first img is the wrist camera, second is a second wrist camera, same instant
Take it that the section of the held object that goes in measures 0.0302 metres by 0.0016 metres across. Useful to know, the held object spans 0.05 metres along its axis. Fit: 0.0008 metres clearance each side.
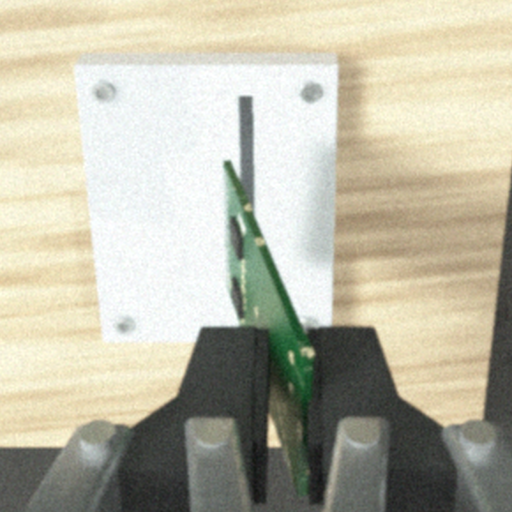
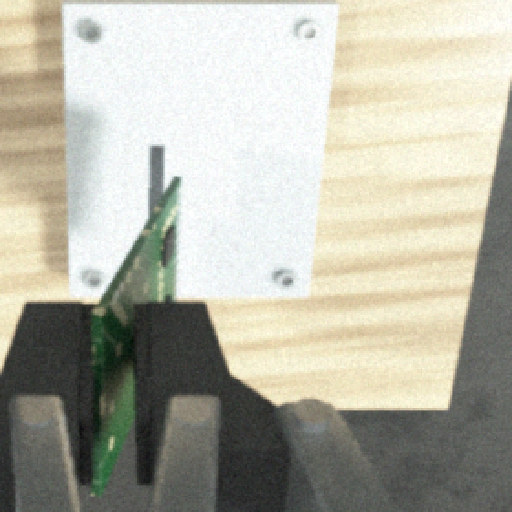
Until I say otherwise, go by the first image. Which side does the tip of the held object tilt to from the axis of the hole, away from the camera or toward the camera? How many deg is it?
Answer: toward, 5 degrees
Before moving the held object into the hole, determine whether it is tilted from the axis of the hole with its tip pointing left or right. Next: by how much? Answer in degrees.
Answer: left, 17 degrees
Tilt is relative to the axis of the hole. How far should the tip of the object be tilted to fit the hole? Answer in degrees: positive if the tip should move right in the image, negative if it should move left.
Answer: +17°
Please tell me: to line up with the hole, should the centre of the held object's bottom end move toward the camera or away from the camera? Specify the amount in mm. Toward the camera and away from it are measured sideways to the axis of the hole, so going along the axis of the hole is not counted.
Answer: toward, 3.8 mm
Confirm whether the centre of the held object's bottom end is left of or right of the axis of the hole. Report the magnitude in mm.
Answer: left, 2.5 mm
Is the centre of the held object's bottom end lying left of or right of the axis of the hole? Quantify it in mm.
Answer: left, 2.5 mm
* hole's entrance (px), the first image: (246,164)
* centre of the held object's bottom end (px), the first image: (227,224)
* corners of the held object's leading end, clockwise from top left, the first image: (222,159), (230,158), (233,283), (225,284)
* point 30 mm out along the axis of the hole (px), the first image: (239,240)
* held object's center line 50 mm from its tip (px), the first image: (305,428)
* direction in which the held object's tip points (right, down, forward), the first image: [-0.28, -0.49, 0.83]
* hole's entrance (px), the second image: (155,211)
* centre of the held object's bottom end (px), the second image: (175,248)
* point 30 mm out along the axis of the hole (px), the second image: (162,299)
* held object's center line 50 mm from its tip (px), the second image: (97,406)
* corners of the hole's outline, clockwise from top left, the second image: (149,145), (165,145), (161,273), (147,273)
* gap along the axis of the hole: 18.7 mm
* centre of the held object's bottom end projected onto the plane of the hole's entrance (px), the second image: (170,197)
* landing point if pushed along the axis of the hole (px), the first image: (233,179)
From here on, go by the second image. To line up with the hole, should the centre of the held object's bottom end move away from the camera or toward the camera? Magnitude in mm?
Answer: away, 3.2 mm
